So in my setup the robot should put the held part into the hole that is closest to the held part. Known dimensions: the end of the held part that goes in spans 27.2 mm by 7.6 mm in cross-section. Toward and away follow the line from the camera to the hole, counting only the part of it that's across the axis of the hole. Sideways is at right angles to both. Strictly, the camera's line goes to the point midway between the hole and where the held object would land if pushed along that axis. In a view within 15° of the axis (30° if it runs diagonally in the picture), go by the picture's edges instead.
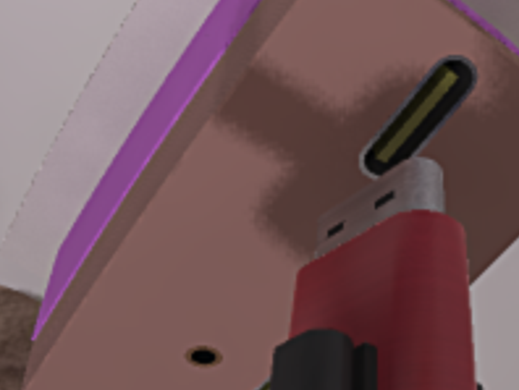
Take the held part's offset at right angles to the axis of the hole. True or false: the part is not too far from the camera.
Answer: False

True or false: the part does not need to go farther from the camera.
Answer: True

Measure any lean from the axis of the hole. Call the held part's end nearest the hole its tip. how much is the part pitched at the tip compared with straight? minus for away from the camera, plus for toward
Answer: +9.1°

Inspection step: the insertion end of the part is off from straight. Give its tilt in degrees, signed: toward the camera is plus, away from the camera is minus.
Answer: 9.1°

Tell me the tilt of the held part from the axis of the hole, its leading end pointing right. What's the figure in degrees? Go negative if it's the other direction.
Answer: 18.1

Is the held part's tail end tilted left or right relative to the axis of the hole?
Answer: Left

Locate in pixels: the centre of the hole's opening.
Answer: (417, 120)

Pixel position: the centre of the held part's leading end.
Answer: (377, 198)

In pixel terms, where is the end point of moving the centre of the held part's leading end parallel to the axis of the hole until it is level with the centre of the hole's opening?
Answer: (363, 159)

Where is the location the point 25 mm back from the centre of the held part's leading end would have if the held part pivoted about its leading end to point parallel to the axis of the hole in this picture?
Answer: (416, 303)

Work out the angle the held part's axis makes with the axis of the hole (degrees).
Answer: 20.2°
